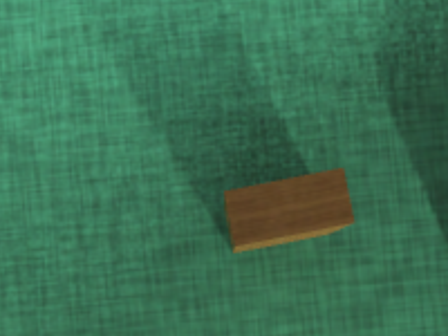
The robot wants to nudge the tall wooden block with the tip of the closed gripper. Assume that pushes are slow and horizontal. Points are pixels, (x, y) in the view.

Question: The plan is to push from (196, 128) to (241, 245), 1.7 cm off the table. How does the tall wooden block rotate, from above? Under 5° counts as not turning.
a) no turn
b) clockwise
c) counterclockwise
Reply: c
